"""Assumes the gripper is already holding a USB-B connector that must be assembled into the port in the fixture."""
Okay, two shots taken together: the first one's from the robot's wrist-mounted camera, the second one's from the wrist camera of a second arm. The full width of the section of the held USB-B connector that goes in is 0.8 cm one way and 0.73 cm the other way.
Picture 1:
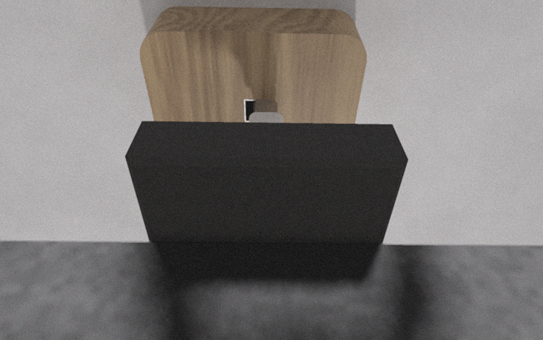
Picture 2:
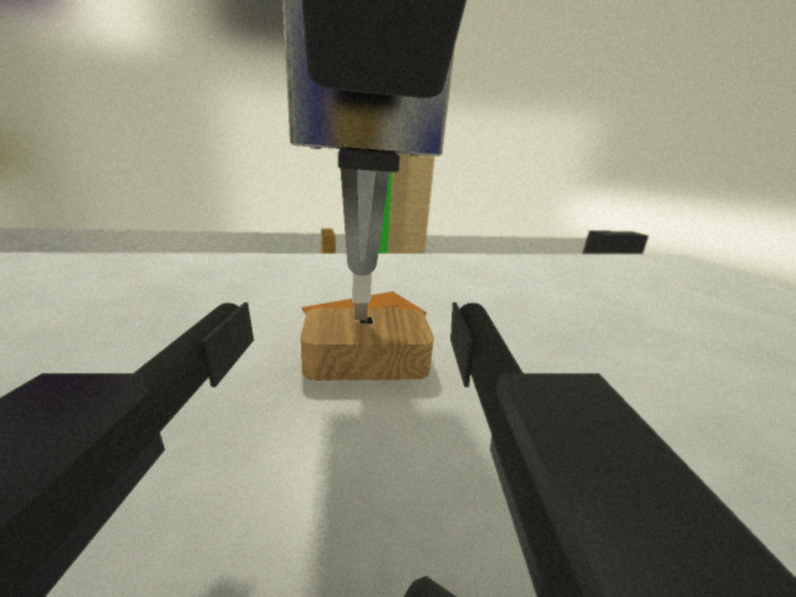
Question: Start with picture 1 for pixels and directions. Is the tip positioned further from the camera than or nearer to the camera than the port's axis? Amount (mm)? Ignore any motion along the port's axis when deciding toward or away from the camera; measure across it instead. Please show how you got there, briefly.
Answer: Picture 1: tip at (266, 109), port at (256, 111)
Picture 2: tip at (360, 317), port at (366, 320)
Let g be the gap along the axis, d the offset away from picture 1's camera, and s the offset to the right in picture 1
s ≈ 3.4 mm
In picture 1 it looks -0.8 mm out along the axis: 0.54 g + 0.84 d - 0.02 s = -0.8
In picture 2 it looks 1.7 mm out along the axis: 0.9 g + 0.44 d - 0.01 s = 1.7
Solving: g = 3.4 mm, d = -3.1 mm
Answer: nearer, 3.1 mm
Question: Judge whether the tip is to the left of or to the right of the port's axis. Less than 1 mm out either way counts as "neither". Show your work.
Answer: Tip at (266, 109), port at (256, 111)
Gap along the axis ≈ 3.6 mm
Pushed straight in, it lands at (266, 103)
Its miss has a component of 9.6 px to the right
Scale that way ≈ 2.85 px/mm
Offset = 9.6 / 2.85 = 3.4 mm
Answer: right
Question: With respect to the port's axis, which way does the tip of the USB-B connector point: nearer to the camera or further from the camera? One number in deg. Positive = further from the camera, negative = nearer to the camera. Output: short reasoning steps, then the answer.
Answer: If it were straight, the USB-B connector would be seen about 33° from end-on
It's seen about 30° from end-on
Its back end leans 33 - 30 = 3° nearer to the camera, so its tip points further from the camera
Answer: 3
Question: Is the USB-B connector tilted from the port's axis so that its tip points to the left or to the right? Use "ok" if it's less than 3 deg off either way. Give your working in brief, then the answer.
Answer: Tip at (266, 109)
10 mm back along its center line: (266, 125)
If it were straight, that would be at (265, 126)
The difference has a component of 0.1 px to the right
At about 3.11 px/mm, that's 0.1 / 3.11 = 0.0 mm
Its back end leans asin(0.0 / 10) = 0° that way
Answer: ok
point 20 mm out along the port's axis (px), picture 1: (254, 145)
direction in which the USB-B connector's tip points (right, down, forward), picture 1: [0.00, -0.64, 0.77]
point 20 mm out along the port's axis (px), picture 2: (367, 289)
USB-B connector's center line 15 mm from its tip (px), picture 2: (361, 293)
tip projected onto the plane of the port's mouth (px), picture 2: (360, 322)
